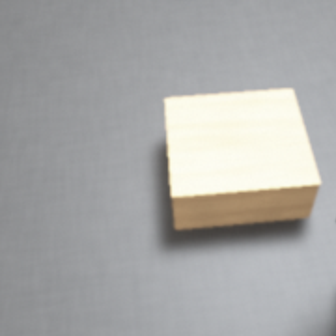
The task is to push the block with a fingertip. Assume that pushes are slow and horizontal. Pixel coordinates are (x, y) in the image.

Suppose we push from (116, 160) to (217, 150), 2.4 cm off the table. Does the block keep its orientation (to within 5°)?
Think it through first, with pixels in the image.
In the image, it goes mostly right.
The center of mass is at (235, 156). Projected to the push's height, it's at (236, 147).
The push's line passes through the center of mass.
Pushing right, through the center of mass, slides it with almost no turn.
Answer: Yes
